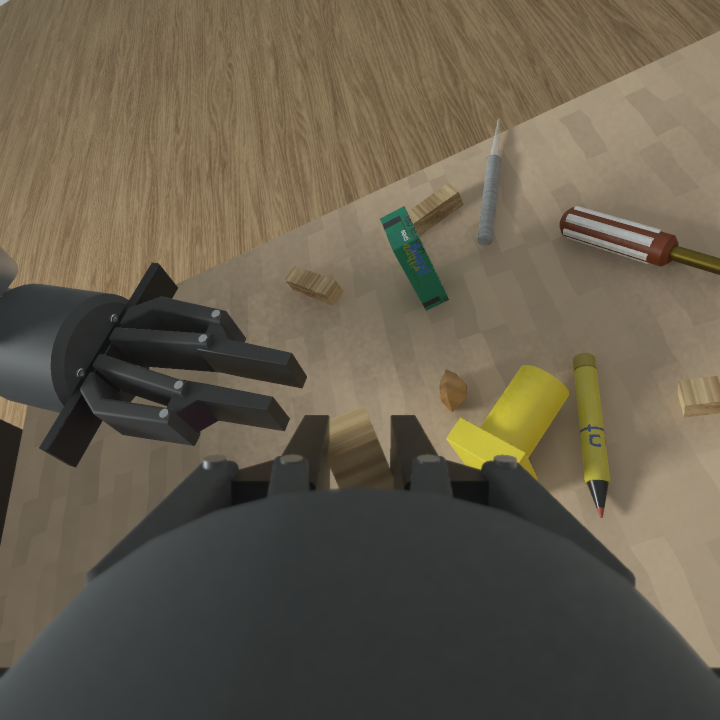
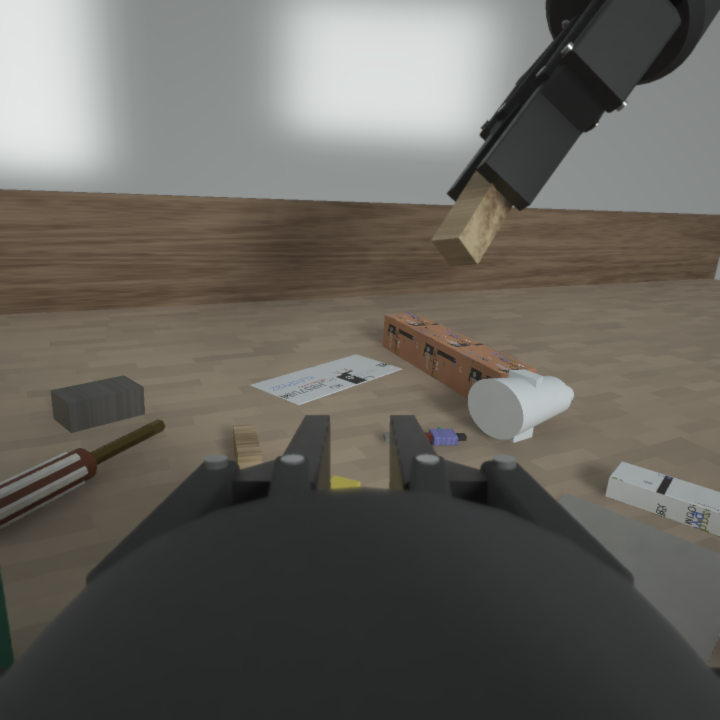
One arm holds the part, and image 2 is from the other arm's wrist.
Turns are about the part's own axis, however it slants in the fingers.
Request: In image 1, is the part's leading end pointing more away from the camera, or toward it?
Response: Away

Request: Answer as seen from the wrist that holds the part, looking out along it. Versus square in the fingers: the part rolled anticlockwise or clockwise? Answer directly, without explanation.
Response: Anticlockwise
